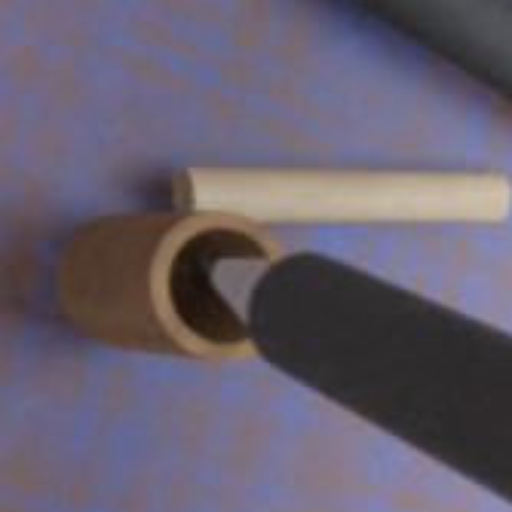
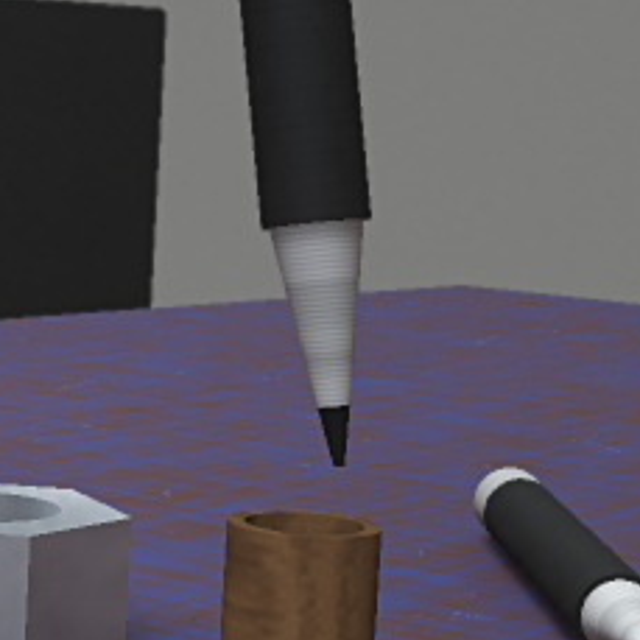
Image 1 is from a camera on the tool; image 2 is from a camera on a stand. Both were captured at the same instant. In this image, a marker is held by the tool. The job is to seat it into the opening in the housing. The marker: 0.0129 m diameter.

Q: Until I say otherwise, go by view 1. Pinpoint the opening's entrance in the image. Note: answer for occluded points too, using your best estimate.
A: (224, 286)
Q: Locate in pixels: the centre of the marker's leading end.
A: (206, 264)
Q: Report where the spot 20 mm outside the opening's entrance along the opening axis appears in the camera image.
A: (301, 289)
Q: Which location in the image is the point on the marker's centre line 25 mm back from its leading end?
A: (294, 308)
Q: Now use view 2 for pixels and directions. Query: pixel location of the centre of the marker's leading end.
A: (339, 466)
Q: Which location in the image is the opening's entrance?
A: (304, 523)
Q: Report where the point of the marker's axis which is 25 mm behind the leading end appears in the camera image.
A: (319, 251)
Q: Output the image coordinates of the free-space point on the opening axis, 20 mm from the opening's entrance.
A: (314, 350)
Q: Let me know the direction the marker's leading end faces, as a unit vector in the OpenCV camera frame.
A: [0.09, 1.00, 0.01]
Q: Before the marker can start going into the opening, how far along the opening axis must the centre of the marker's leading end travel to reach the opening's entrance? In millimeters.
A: 6.2 mm
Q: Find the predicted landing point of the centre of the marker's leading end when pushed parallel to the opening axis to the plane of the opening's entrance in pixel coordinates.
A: (336, 519)
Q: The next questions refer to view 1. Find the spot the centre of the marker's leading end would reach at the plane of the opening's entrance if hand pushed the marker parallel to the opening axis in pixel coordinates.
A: (183, 264)
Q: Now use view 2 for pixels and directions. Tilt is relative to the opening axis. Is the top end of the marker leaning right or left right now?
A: Left
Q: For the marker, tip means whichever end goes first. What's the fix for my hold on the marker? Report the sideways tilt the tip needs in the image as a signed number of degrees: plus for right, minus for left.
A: -9°
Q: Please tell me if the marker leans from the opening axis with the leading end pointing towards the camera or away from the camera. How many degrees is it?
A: 5° towards
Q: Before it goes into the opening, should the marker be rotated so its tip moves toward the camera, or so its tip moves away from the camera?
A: It should be rotated so its tip moves away from the camera.
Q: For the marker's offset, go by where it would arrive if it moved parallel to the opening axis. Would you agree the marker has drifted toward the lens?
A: No
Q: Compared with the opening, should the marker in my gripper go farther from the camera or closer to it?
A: It should go closer to the camera.
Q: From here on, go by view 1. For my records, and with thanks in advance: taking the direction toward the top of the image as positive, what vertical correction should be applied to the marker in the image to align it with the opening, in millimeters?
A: -2.5 mm
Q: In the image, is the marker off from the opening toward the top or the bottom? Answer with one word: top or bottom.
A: top
